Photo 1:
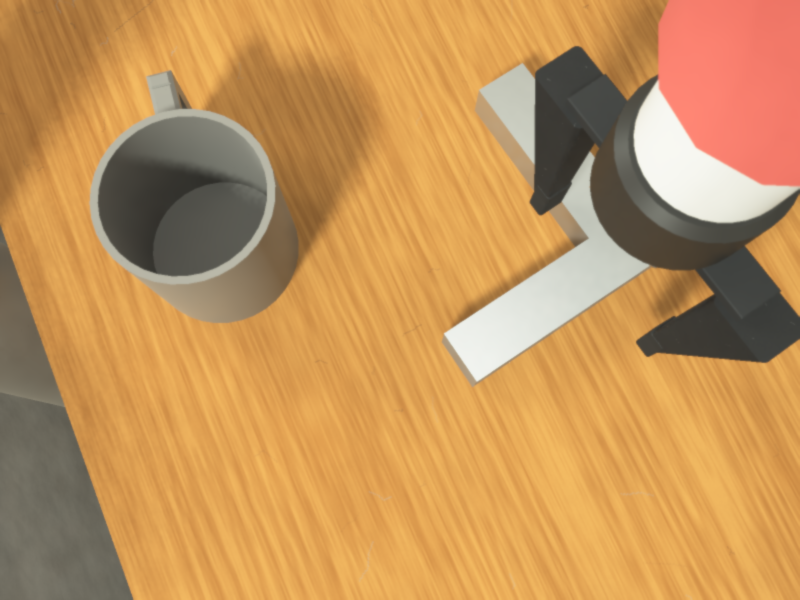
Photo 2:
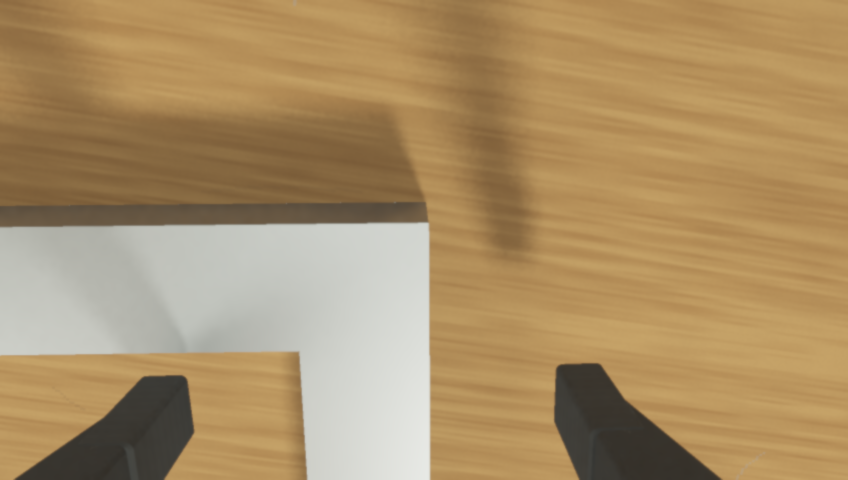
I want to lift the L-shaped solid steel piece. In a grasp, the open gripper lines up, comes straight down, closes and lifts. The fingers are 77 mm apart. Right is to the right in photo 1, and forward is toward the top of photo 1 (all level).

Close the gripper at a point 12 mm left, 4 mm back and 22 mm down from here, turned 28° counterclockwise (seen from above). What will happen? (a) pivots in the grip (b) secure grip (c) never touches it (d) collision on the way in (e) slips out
a
